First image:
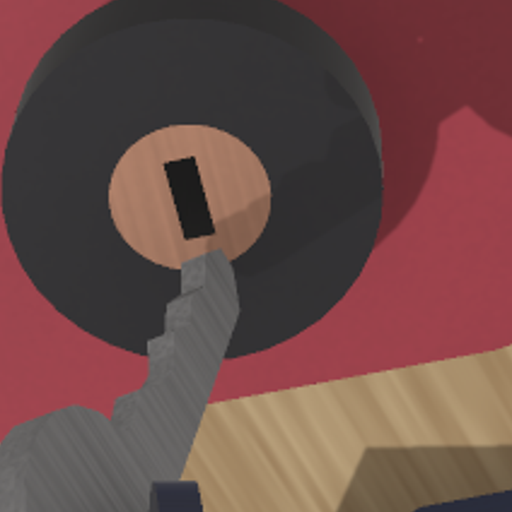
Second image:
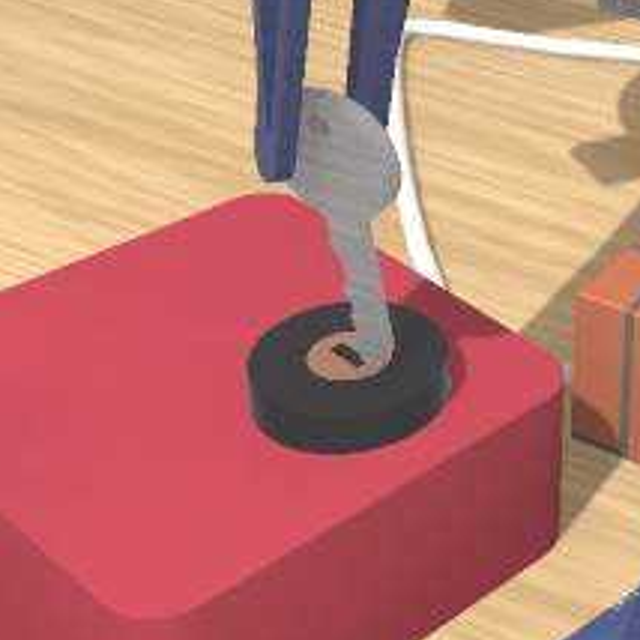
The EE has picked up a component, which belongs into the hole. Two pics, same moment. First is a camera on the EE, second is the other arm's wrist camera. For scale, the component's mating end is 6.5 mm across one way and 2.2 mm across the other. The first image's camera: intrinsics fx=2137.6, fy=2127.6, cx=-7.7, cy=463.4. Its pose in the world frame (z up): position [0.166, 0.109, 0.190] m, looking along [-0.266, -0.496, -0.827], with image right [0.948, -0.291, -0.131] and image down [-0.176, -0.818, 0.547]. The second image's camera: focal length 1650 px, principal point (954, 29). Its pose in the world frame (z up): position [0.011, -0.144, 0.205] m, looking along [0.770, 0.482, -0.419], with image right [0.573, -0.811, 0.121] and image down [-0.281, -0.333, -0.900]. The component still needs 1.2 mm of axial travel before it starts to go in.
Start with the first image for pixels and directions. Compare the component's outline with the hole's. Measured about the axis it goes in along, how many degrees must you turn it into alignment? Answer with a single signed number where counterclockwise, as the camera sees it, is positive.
-15 degrees
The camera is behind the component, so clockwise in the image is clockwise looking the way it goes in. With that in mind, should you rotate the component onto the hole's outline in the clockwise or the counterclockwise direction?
Rotate it in the clockwise direction.
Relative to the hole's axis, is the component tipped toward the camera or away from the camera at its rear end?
away
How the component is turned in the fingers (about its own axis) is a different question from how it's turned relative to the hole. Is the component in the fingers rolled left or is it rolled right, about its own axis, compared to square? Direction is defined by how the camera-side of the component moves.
left
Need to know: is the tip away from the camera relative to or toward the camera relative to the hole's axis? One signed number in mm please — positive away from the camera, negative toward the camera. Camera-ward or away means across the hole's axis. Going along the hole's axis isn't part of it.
5
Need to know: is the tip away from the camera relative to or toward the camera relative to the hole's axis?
away
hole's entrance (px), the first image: (189, 198)
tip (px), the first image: (214, 263)
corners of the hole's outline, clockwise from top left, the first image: (162, 162), (194, 155), (216, 233), (184, 240)
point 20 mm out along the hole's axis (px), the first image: (174, 325)
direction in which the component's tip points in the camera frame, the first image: [0.27, -0.57, 0.78]
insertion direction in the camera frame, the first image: [0.13, -0.55, 0.83]
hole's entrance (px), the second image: (349, 355)
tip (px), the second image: (375, 361)
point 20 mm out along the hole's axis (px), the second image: (345, 246)
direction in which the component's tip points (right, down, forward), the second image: [-0.03, 0.85, 0.53]
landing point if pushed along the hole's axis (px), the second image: (375, 368)
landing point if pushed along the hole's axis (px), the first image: (215, 256)
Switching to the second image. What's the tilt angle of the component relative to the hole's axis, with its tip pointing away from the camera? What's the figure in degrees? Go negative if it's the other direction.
5
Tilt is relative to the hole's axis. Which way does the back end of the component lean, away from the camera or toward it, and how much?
Toward the camera, 5 degrees.
